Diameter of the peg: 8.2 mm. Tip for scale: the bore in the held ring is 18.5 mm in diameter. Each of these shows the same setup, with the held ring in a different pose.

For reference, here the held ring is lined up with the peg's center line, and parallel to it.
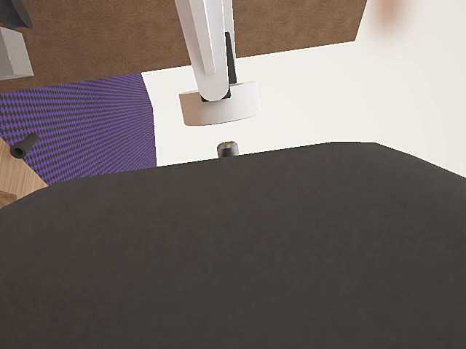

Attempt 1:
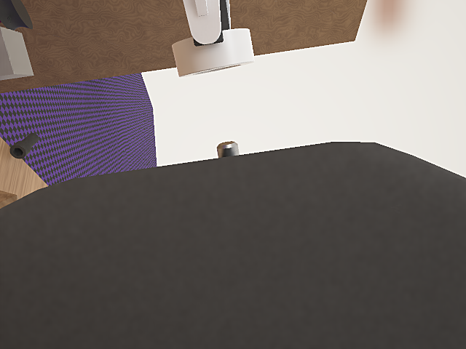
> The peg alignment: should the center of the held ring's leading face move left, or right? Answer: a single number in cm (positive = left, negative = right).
+0.08

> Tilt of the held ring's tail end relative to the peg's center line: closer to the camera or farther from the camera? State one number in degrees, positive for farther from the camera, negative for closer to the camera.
+1

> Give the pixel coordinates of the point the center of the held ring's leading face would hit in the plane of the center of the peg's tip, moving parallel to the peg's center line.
[228, 140]

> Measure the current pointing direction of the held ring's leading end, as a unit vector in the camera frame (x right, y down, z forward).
[0.19, 0.95, 0.26]

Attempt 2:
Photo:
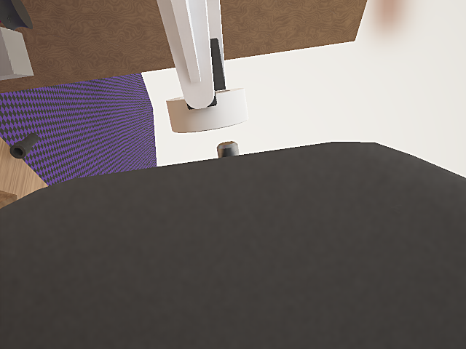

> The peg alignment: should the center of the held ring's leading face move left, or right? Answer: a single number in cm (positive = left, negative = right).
-0.48

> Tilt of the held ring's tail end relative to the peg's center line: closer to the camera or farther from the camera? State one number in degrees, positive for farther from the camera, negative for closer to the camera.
0

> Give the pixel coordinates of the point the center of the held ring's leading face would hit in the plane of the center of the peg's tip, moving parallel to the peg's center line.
[214, 145]

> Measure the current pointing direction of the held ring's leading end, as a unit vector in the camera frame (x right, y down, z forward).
[0.15, 0.95, 0.28]
